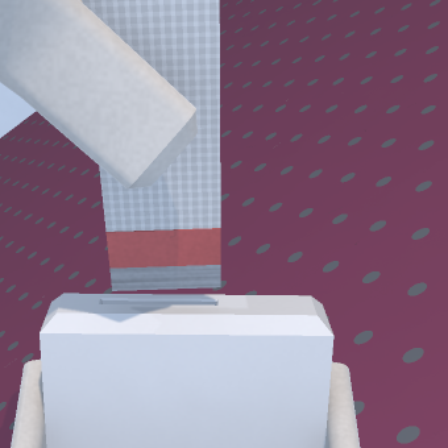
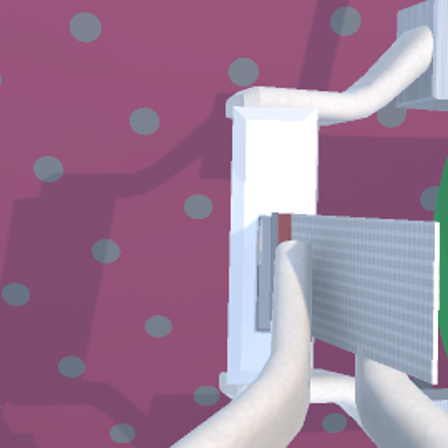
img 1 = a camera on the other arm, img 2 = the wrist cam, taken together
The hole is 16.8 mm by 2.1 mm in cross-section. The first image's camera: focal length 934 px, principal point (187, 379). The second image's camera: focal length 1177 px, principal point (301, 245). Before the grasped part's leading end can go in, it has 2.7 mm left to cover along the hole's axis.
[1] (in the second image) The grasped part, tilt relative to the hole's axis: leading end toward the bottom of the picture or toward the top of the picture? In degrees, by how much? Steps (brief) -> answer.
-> Leading end at (273, 266)
50 mm back along its center line: (399, 295)
If it were straight, that would be at (248, 274)
The difference has a component of 20.9 px toward the bottom of the picture
At about 9.75 px/mm, that's 20.9 / 9.75 = 2.1 mm
Its back end leans asin(2.1 / 50) = 2° that way, so its leading end points toward the top of the picture
Answer: up, 2°
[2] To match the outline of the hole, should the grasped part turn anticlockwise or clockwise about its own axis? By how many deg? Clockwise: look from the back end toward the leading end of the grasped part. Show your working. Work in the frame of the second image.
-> Across its leading end, its midline runs from (272, 320) to (273, 212)
Matched to the hole, that would run from (271, 320) to (274, 212)
So it's rolled about 1° anticlockwise
Answer: clockwise, 1°
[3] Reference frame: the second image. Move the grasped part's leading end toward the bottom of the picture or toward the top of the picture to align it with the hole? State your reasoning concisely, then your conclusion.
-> Leading end at (273, 266), hole at (264, 273)
Gap along the axis ≈ 2.7 mm
Pushed straight in, it lands at (274, 266)
Its miss has a component of 7.5 px toward the top of the picture
Scale that way ≈ 6.83 px/mm
Offset = 7.5 / 6.83 = 1.1 mm
Answer: down
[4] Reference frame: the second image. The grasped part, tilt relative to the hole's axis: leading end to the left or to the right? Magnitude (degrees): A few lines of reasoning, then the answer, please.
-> Leading end at (273, 266)
50 mm back along its center line: (399, 295)
If it were straight, that would be at (248, 274)
The difference has a component of 151.1 px to the right
At about 9.75 px/mm, that's 151.1 / 9.75 = 15.5 mm
Its back end leans asin(15.5 / 50) = 18° that way, so its leading end points to the left
Answer: left, 18°
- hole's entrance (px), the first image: (159, 301)
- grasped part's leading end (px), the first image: (166, 287)
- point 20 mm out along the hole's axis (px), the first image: (158, 163)
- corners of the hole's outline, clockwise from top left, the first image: (102, 298), (216, 299), (216, 304), (100, 303)
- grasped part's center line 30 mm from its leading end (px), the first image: (155, 90)
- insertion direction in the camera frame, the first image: [-0.01, 0.91, 0.42]
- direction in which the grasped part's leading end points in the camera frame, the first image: [0.03, 0.73, 0.68]
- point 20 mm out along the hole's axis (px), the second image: (255, 277)
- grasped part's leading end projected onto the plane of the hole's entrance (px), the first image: (166, 305)
